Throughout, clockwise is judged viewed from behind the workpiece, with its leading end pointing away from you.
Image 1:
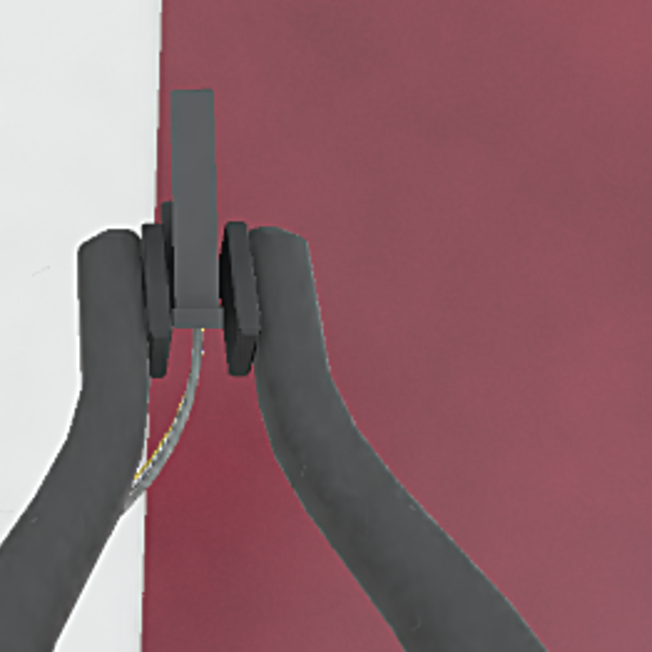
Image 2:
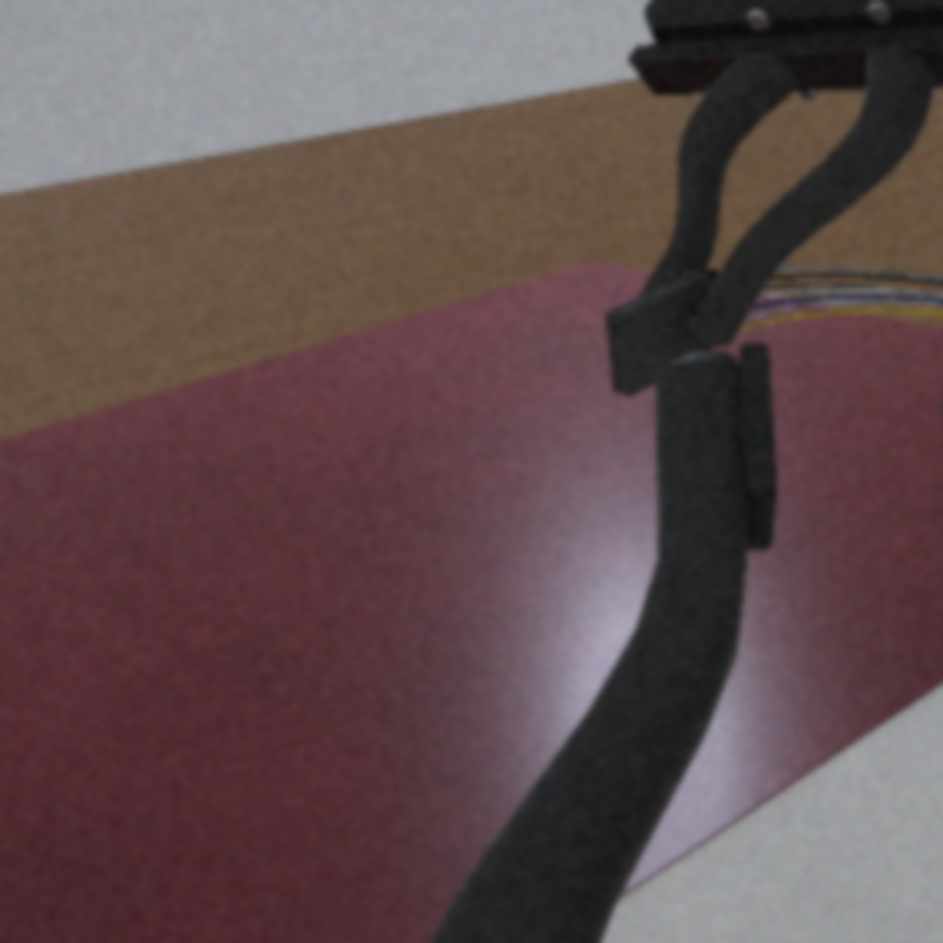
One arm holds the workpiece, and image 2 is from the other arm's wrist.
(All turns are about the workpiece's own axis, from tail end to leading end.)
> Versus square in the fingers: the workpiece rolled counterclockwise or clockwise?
Counterclockwise
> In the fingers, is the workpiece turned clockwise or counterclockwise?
Counterclockwise
